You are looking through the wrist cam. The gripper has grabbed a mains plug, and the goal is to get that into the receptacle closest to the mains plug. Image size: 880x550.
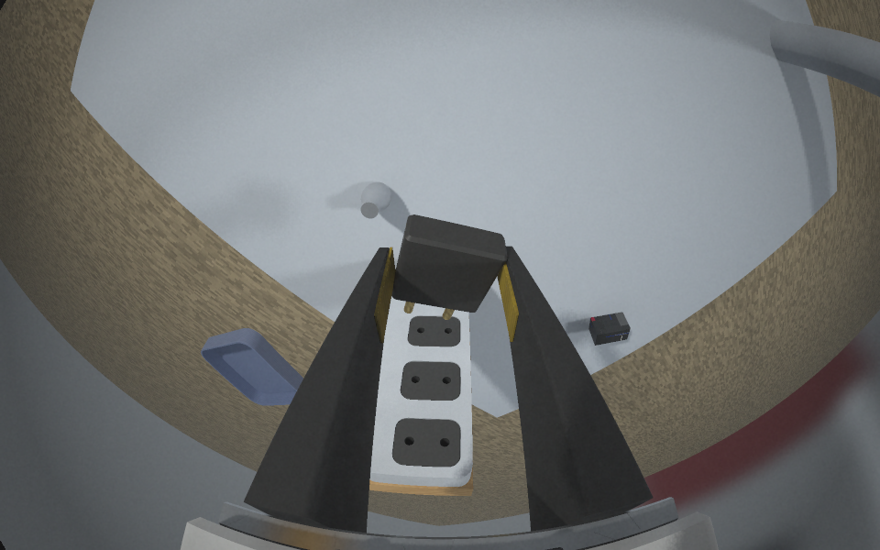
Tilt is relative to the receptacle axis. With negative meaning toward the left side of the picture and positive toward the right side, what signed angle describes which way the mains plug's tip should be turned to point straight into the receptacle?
+14.5°
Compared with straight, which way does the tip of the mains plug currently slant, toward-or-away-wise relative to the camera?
Away from the camera
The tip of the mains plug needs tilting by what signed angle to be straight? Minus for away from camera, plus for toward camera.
+12.6°
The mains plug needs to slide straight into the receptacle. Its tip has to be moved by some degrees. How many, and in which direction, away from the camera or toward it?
12.6 degrees, toward the camera.
